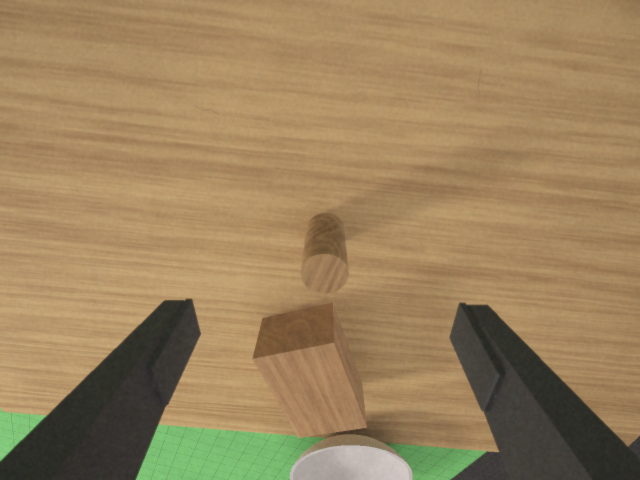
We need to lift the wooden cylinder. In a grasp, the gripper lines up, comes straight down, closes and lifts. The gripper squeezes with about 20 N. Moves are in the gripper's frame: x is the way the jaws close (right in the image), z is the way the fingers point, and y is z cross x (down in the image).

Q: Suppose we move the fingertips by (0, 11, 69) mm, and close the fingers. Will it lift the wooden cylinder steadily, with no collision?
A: Yes.

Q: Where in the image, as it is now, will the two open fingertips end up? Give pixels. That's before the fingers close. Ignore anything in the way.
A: (245, 242) and (405, 244)
